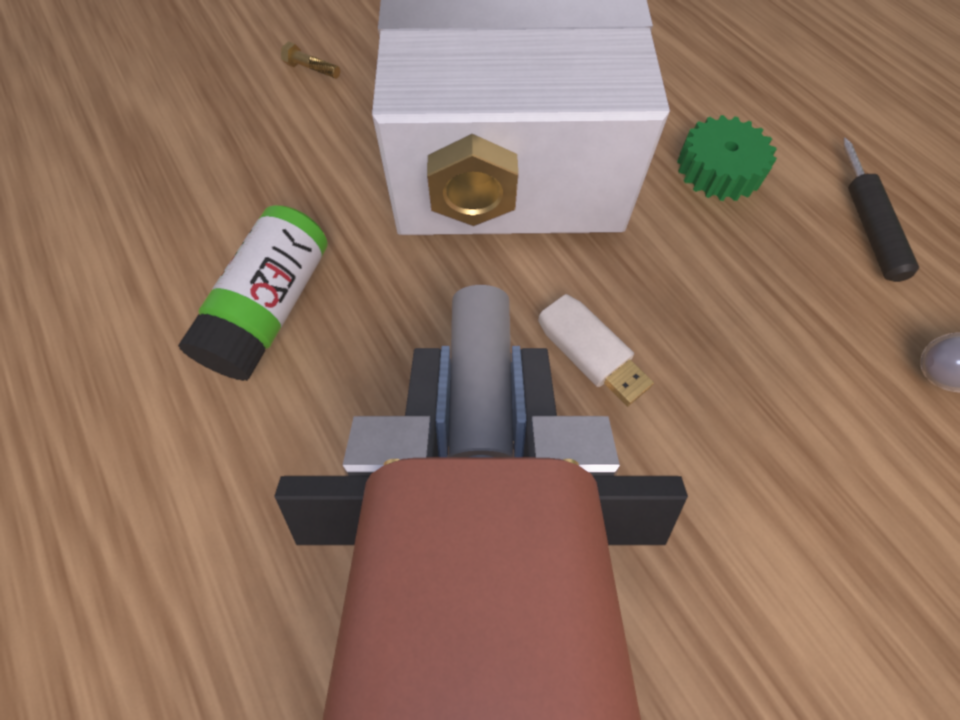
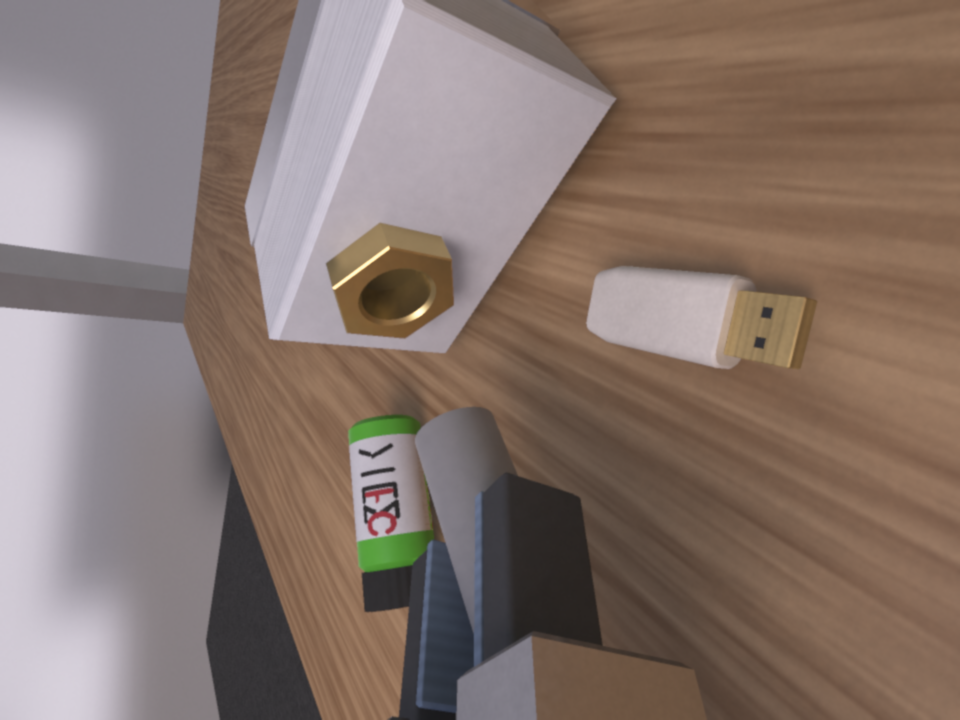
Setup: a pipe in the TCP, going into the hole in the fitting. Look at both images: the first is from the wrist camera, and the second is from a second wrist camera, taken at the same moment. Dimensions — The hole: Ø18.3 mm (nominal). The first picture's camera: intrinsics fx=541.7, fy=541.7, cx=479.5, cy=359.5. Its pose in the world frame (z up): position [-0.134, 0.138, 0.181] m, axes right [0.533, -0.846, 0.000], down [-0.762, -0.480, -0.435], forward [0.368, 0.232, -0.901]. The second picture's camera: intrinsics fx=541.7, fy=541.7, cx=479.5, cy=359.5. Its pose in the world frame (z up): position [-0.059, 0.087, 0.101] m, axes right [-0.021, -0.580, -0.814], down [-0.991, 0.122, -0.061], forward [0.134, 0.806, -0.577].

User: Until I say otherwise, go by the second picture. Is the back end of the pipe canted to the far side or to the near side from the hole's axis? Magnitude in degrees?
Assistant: 1 deg to the far side
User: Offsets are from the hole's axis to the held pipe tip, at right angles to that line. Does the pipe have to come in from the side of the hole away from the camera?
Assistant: No
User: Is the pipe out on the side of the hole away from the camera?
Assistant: No
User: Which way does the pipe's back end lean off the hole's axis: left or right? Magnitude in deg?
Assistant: 0 deg
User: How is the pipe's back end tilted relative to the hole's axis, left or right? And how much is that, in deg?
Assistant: 0 deg
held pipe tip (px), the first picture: [480, 300]
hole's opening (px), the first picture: [473, 194]
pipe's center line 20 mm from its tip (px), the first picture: [480, 359]
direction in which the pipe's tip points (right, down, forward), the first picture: [0.00, -0.90, 0.43]
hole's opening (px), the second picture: [398, 298]
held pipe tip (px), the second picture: [454, 430]
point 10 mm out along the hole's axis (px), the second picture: [408, 326]
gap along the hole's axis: 42.1 mm
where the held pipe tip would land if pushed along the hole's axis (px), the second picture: [404, 293]
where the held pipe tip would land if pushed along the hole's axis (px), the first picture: [478, 196]
